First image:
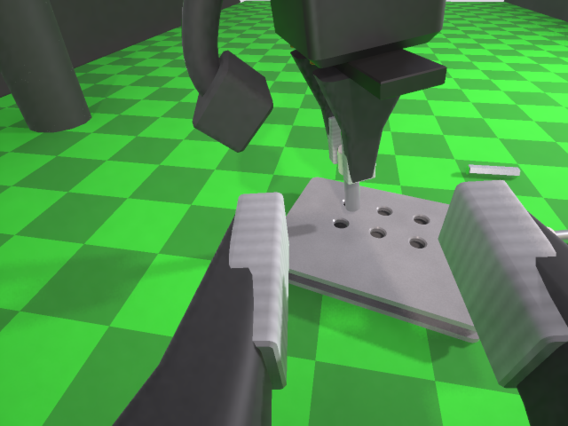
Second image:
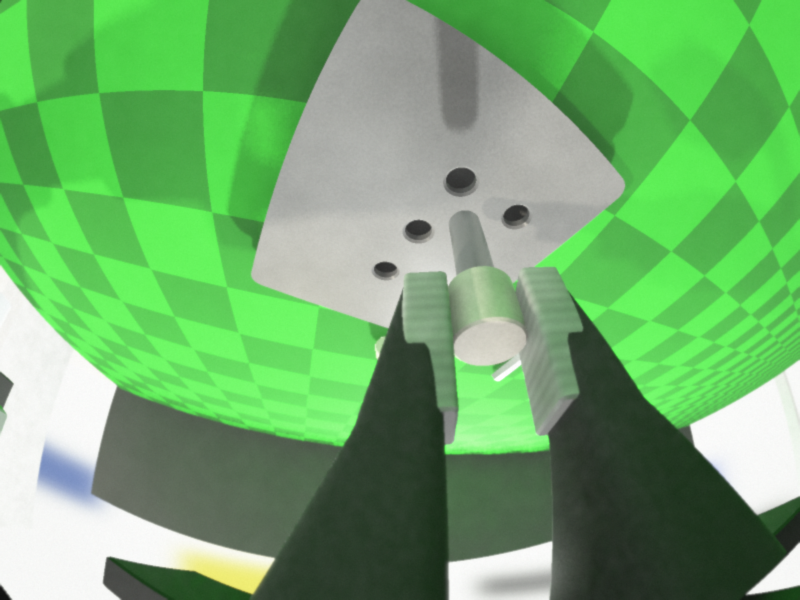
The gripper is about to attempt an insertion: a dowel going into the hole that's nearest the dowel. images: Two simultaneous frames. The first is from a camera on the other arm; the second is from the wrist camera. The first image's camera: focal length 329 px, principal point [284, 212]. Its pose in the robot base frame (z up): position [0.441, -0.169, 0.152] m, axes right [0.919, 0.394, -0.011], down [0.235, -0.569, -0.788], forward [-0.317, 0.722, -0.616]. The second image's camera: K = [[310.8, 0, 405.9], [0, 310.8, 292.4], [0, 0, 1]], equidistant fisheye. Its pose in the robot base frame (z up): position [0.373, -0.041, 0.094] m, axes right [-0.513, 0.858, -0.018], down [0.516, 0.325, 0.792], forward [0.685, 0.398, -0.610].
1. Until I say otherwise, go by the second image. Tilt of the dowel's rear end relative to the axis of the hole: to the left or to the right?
right
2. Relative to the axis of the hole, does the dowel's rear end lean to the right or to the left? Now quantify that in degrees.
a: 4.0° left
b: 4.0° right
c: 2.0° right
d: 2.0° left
c
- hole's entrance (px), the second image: [461, 182]
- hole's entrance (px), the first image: [340, 222]
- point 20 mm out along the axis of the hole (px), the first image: [343, 198]
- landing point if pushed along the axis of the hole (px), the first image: [350, 221]
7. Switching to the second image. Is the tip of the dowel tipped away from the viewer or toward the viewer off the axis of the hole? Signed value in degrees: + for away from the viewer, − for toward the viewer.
+8.4
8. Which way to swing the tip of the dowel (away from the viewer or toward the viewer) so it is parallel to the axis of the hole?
toward
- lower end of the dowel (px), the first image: [352, 208]
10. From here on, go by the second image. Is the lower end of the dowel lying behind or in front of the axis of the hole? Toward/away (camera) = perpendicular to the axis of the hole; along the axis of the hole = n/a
behind
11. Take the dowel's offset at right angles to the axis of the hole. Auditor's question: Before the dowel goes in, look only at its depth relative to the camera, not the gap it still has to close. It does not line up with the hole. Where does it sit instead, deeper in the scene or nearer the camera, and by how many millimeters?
Deeper in the scene, 7 mm
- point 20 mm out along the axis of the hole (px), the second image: [470, 223]
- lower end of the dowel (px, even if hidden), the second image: [464, 222]
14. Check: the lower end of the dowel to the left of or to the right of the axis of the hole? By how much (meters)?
0.002 m left
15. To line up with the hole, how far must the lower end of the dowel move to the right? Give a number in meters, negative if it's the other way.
+0.002
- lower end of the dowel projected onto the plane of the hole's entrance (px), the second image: [459, 200]
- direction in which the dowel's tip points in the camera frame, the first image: [0.16, 0.76, 0.63]
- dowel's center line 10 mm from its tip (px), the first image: [352, 195]
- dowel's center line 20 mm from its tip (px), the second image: [474, 265]
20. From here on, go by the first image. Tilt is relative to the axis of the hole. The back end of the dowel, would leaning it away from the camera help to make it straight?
Yes
